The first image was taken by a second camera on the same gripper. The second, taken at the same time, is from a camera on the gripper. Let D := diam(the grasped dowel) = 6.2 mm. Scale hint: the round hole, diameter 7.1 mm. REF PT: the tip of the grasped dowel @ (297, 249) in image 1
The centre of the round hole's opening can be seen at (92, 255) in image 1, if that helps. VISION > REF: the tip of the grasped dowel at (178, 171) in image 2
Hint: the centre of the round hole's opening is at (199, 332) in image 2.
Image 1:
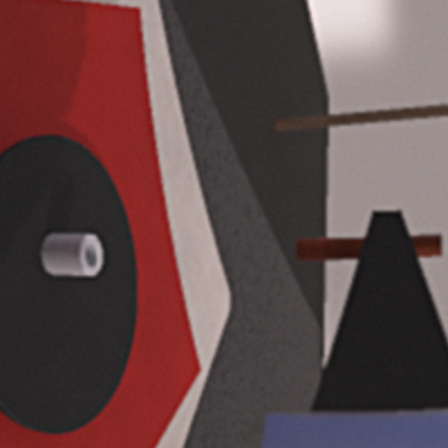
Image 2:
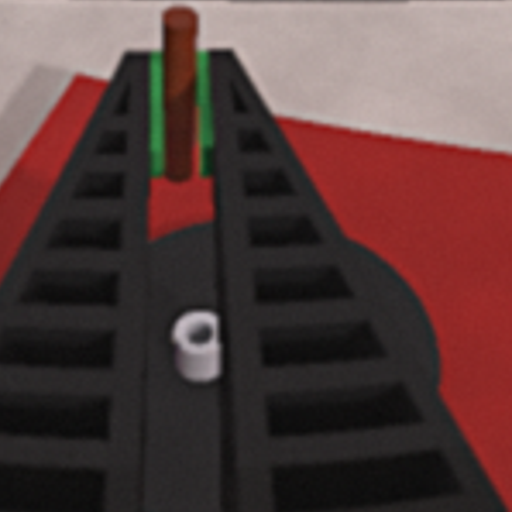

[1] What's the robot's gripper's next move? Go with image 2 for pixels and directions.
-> Tilt the grasped dowel's tail end 2.8° to the left, pivoting on its leading end. Shift the grasped dowel 3.3 mm to the right and 2.3 mm away from the viewer. Then slide it straight in.

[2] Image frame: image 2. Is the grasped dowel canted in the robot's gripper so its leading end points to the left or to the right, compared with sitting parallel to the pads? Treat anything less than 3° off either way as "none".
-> none
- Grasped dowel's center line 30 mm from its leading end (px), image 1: (410, 246)
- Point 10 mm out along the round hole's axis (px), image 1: (118, 255)
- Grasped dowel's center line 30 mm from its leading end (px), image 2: (179, 55)
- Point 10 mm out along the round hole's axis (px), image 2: (199, 312)
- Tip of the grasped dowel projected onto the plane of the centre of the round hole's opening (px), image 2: (186, 340)
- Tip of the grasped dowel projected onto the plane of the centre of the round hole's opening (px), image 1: (85, 252)
